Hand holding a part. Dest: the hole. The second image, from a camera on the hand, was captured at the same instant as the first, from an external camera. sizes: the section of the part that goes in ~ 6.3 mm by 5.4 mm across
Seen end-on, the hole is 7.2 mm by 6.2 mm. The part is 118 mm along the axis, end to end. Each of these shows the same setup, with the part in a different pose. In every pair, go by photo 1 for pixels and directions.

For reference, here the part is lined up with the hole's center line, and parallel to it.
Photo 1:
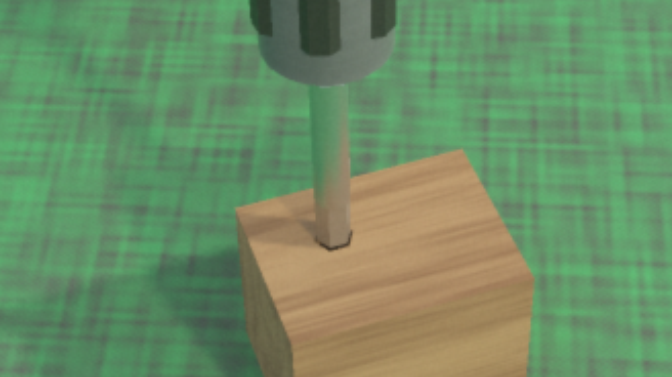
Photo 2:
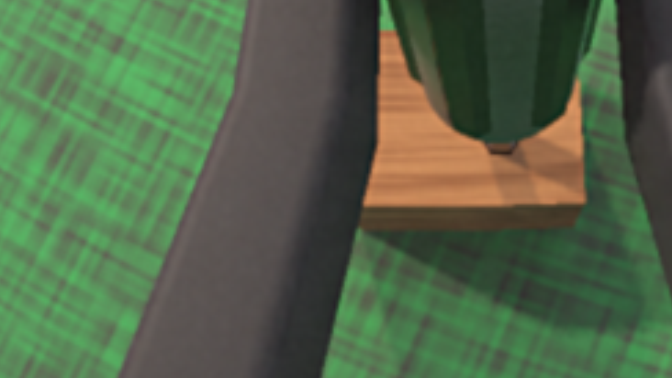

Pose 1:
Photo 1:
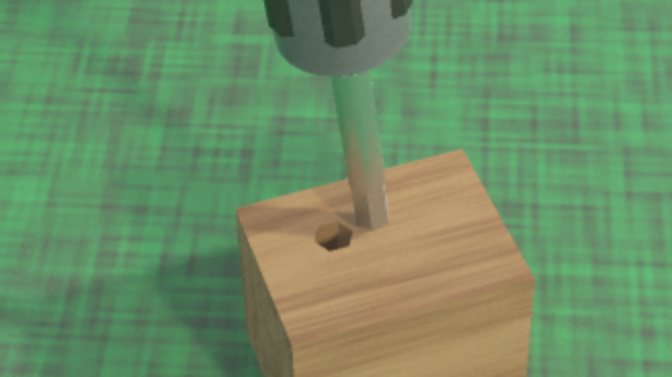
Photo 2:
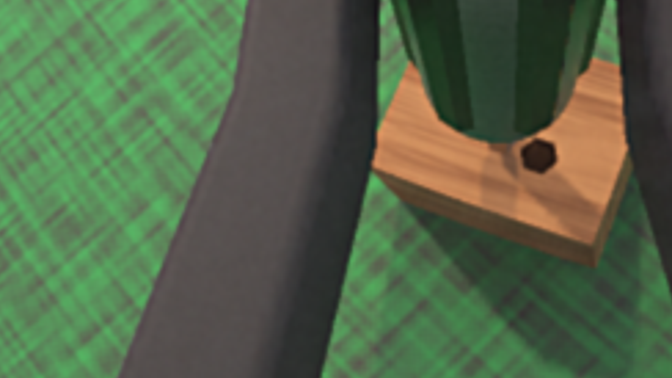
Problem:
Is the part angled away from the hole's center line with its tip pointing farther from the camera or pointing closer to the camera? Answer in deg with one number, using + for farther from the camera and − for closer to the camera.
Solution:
1.7
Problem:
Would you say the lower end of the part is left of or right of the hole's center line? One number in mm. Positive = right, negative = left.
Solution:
7

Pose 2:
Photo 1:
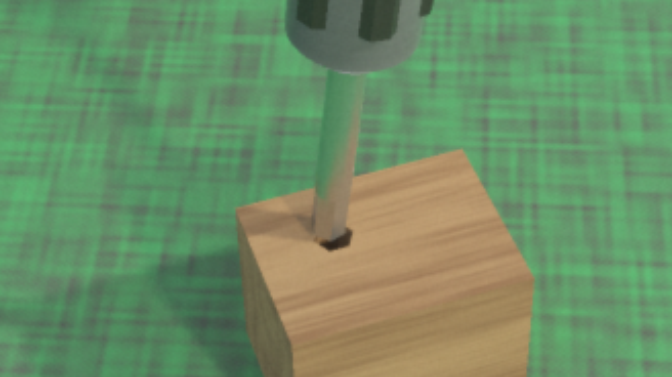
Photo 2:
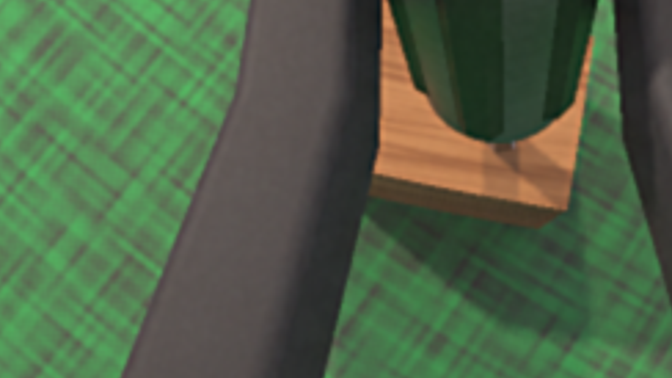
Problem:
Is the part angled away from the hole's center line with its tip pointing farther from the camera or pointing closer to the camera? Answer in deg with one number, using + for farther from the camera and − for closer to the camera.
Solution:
-1.5
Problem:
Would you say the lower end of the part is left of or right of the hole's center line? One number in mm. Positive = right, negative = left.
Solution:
-1

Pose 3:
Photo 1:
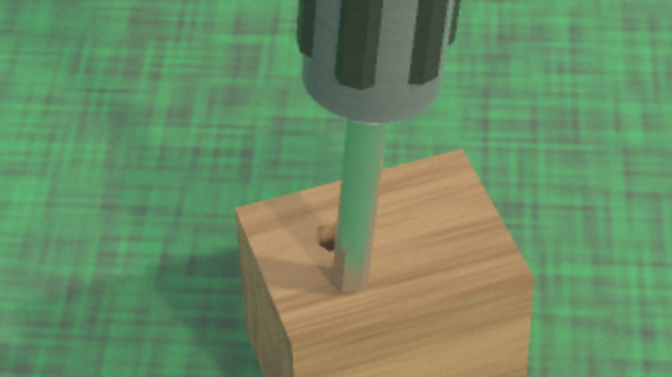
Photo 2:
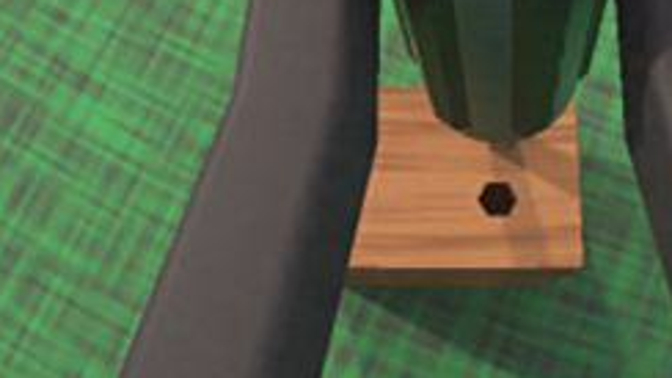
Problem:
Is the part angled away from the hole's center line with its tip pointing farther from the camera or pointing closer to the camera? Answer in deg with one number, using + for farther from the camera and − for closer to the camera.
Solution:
-2.5
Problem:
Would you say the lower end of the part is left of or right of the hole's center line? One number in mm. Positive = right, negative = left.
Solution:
3

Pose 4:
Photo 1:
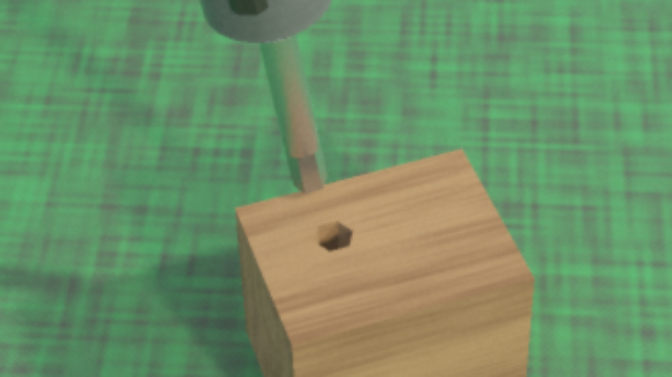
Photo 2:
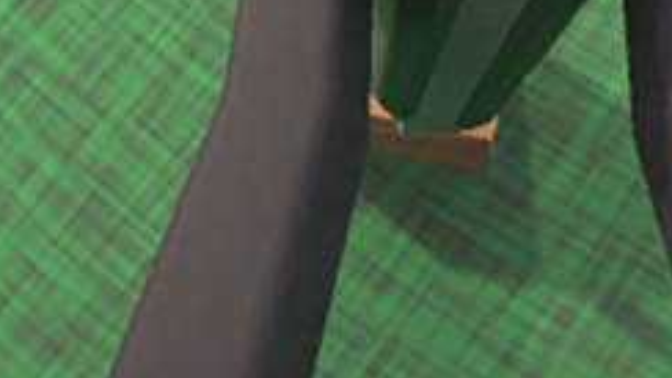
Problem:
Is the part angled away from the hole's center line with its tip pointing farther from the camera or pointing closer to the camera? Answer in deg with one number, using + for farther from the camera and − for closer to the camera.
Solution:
2.4
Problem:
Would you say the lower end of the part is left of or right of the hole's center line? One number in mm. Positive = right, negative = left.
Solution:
-4

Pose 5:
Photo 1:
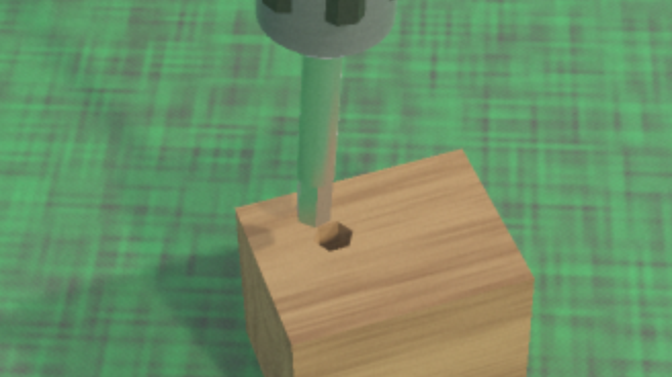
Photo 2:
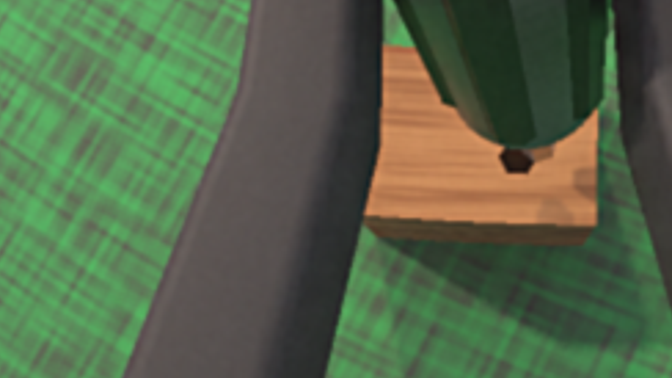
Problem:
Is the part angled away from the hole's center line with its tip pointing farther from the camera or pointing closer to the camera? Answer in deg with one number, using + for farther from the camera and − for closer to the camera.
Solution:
-0.3
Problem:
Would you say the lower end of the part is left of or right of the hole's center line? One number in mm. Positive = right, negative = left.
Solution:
-3
